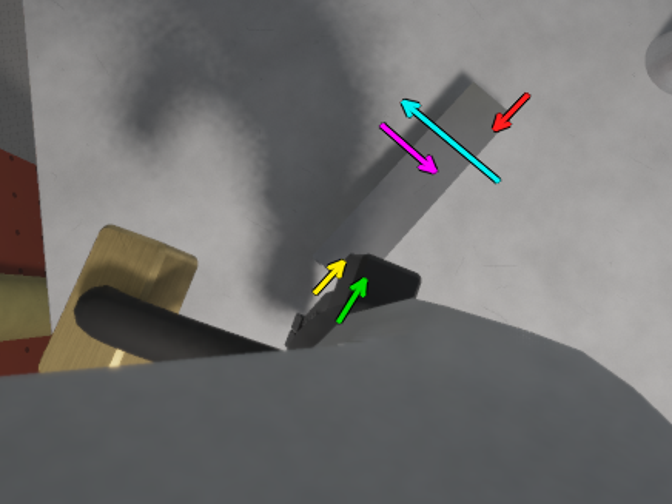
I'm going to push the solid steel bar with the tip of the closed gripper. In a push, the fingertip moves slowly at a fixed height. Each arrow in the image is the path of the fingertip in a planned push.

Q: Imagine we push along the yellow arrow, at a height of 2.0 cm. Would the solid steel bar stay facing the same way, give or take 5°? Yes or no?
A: Yes
